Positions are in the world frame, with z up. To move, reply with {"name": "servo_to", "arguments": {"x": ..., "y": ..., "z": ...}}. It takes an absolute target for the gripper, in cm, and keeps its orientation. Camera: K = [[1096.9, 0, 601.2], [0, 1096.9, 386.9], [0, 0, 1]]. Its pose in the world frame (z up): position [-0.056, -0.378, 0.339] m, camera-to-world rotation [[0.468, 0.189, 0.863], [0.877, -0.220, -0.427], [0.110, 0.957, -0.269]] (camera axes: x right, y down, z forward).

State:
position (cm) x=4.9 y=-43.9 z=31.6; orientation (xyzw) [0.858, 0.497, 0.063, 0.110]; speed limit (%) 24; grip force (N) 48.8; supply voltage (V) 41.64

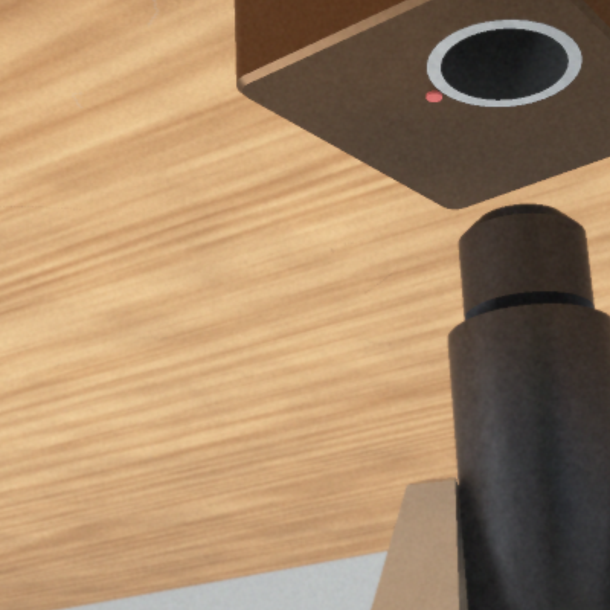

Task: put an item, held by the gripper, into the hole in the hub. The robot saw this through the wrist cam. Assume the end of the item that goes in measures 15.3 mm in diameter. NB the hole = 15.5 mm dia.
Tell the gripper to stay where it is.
{"name": "servo_to", "arguments": {"x": 4.9, "y": -43.9, "z": 31.6}}
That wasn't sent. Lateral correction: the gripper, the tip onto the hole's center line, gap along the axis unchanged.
{"name": "servo_to", "arguments": {"x": 4.6, "y": -43.7, "z": 31.6}}
